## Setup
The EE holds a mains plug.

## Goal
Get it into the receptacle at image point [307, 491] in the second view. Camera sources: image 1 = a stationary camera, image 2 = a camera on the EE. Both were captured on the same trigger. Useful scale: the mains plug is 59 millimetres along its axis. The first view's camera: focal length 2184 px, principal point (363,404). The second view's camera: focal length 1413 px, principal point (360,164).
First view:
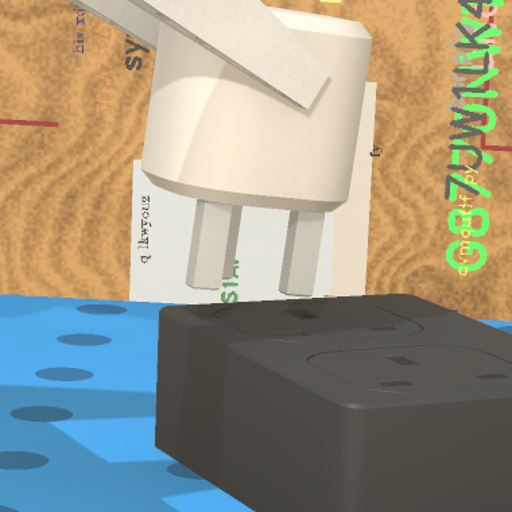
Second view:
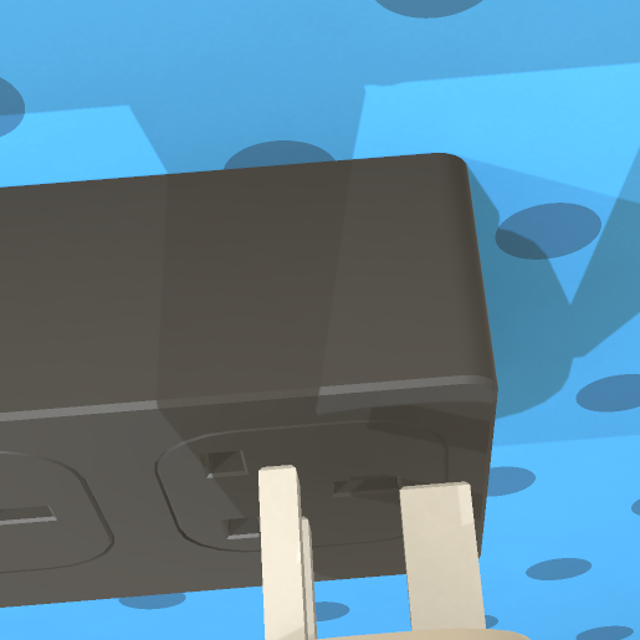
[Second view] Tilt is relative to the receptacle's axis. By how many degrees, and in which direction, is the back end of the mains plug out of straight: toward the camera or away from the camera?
6°, away from the camera
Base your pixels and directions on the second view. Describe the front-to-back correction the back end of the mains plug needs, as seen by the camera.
Leaning toward the camera
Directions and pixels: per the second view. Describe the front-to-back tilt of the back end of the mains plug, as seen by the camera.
Leaning away from the camera
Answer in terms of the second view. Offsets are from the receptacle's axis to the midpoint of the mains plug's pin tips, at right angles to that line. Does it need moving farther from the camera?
Yes.
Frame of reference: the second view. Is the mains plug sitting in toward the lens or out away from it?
in
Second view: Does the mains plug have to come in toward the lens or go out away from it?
out
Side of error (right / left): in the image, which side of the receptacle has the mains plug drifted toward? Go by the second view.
Right
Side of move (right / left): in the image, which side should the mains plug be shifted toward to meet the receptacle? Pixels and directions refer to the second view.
Left
